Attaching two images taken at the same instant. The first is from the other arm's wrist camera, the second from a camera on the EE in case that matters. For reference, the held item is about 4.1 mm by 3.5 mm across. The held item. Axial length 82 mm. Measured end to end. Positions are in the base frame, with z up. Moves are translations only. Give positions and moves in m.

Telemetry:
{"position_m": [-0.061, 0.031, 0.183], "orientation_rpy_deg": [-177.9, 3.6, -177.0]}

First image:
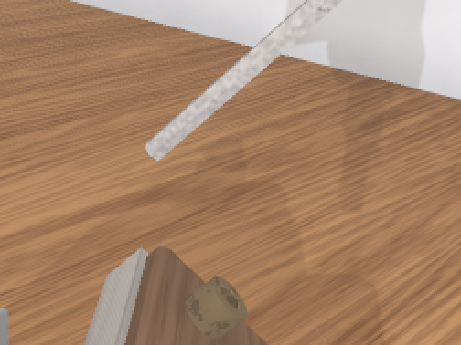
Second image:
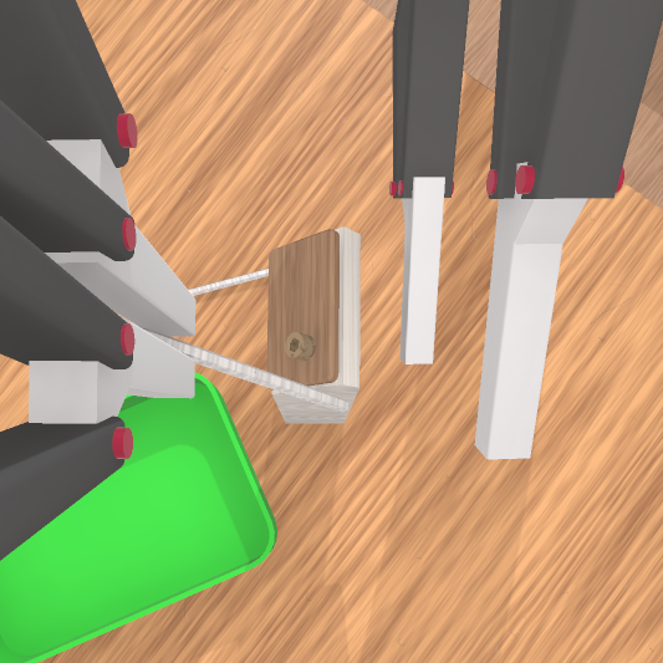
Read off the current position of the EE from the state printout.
[-0.061, 0.031, 0.183]
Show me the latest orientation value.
[-177.9, 3.6, -177.0]
